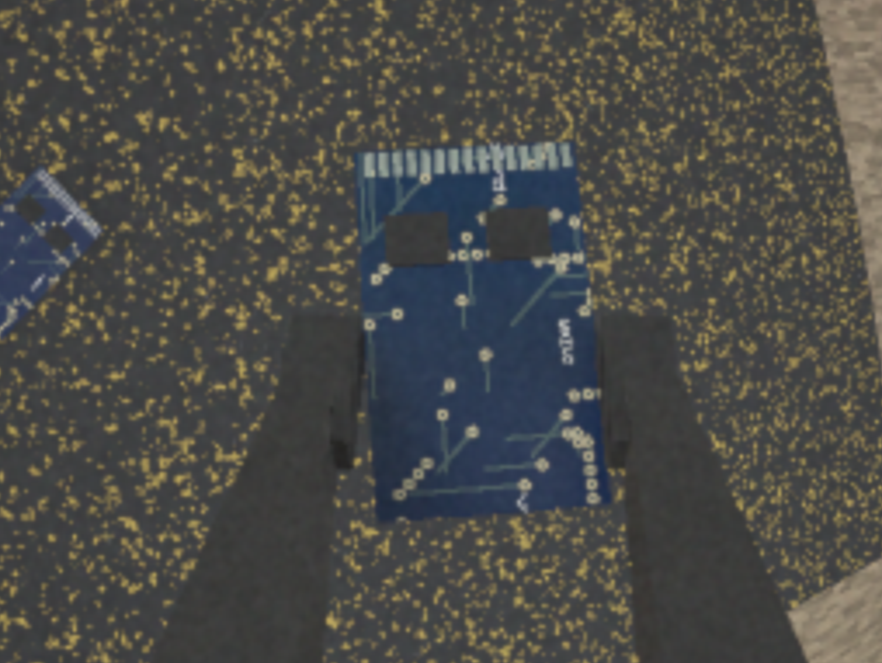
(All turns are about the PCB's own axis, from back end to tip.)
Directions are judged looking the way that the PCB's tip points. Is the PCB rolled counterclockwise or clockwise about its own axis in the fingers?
Clockwise

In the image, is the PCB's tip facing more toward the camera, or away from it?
Away
